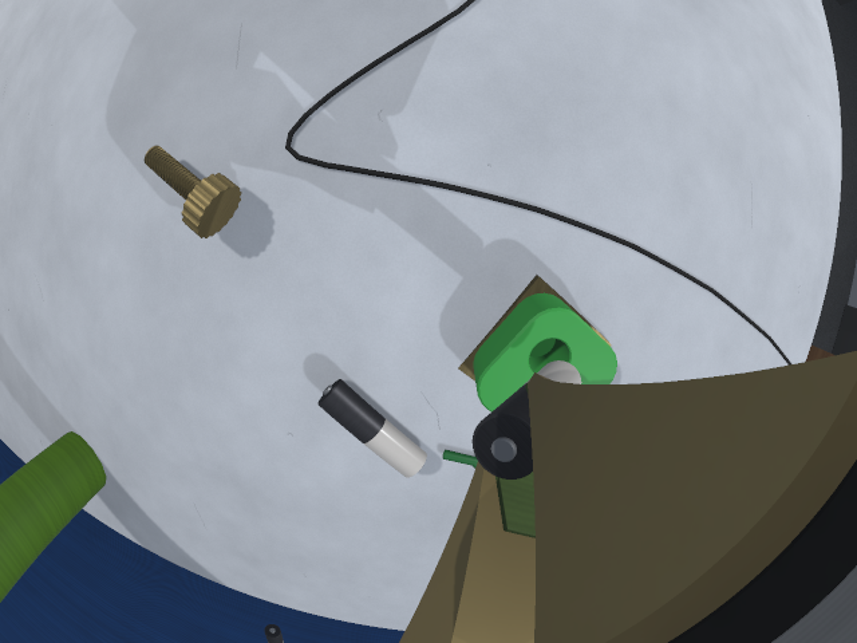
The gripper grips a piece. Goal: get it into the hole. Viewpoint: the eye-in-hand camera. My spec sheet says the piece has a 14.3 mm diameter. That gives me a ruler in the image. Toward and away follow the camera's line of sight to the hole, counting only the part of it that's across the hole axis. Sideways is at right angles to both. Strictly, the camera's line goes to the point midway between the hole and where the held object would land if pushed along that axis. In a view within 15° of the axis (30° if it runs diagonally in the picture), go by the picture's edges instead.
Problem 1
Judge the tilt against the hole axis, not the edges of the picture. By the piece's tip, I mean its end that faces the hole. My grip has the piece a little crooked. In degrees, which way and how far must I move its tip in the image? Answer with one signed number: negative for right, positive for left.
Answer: 17°

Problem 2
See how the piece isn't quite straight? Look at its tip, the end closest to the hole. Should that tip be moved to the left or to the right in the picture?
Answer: Left

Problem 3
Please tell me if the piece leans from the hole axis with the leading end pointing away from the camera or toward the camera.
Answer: away

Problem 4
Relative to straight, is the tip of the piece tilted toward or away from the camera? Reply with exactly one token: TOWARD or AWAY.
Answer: AWAY

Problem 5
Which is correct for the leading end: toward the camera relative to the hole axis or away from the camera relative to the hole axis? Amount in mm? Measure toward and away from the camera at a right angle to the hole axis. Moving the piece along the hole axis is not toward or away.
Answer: away, 0.6 mm

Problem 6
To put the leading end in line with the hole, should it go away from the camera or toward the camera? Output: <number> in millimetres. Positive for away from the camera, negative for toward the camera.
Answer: -0.6
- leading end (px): [559, 382]
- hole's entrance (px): [550, 359]
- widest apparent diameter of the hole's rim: 43 px
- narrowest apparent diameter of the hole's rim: 37 px
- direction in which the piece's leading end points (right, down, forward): [0.54, -0.08, 0.84]
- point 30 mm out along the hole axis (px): [577, 404]
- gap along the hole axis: 14.8 mm
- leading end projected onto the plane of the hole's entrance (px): [547, 362]
